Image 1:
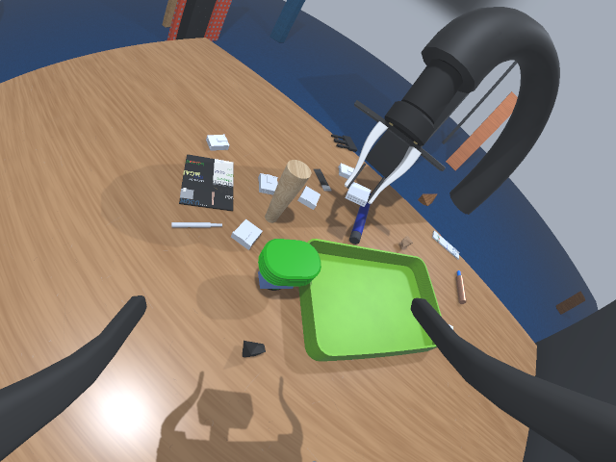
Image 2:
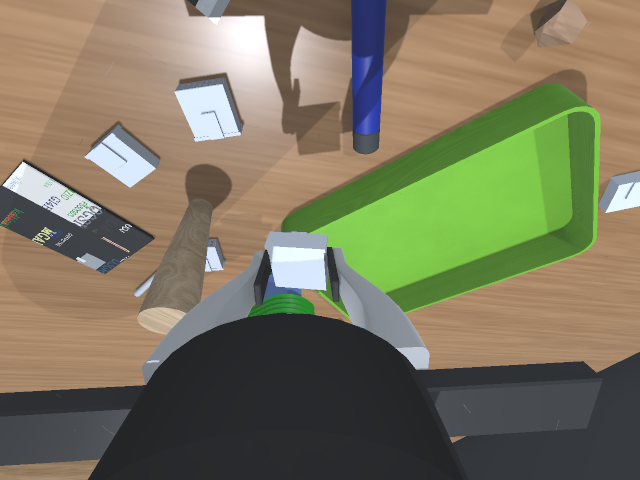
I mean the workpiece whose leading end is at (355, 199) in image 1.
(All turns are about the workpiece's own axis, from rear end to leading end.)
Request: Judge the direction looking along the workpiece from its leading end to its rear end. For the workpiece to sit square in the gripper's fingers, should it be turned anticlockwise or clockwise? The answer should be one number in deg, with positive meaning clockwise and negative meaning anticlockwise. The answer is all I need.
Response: +10.9
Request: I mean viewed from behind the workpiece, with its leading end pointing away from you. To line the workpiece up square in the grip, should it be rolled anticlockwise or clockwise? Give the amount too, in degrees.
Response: 10.9° anticlockwise
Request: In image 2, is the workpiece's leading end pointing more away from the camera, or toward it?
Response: away
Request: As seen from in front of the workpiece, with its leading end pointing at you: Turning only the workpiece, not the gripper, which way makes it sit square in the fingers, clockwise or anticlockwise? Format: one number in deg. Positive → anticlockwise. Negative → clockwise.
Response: -10.9
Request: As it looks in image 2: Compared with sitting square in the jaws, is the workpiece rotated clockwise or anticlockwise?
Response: clockwise
